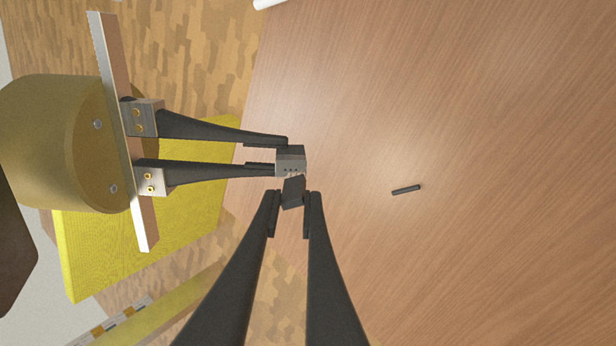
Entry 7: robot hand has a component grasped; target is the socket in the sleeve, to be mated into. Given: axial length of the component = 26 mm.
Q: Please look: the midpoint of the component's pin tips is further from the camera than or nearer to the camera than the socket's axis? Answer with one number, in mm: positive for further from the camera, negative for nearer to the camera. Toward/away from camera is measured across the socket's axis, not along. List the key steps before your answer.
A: Tip at [296, 172], socket at [290, 170]
Gap along the axis ≈ 9.3 mm
Pushed straight in, it lands at [295, 164]
Its miss has a component of 5.5 px nearer to the camera
Scale that way ≈ 1.95 px/mm
Offset = 5.5 / 1.95 = 2.8 mm
Final answer: -2.8

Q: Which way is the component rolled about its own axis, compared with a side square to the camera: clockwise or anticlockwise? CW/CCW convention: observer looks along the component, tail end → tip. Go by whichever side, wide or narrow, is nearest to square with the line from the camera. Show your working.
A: Across its tip, its midline runs from [290, 174] to [302, 170]
Square to the camera, that would run from [289, 171] to [303, 173]
So it's rolled about 26° anticlockwise
Final answer: Anticlockwise

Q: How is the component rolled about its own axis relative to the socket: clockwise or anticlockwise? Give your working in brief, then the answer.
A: Across its tip, its midline runs from [290, 174] to [302, 170]
Matched to the socket, that would run from [289, 171] to [303, 172]
So it's rolled about 21° anticlockwise
Final answer: Anticlockwise

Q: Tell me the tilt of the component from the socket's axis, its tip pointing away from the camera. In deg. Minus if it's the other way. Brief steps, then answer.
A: If it were straight, the component would be seen about 24° from end-on
It's seen about 28° from end-on
Its tail end leans 28 - 24 = 4° further from the camera, so its tip points nearer to the camera
Final answer: -4

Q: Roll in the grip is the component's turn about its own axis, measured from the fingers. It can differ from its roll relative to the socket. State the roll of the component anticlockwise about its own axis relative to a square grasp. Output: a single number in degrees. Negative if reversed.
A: 20

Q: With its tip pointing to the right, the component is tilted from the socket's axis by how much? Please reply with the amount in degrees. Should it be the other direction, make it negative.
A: 5

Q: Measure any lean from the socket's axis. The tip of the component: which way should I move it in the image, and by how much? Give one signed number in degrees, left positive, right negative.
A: 5°
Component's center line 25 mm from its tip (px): [292, 203]
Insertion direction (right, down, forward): [-0.06, -0.40, 0.91]
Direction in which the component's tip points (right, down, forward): [0.03, -0.46, 0.89]
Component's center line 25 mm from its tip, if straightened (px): [298, 199]
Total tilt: 6 degrees
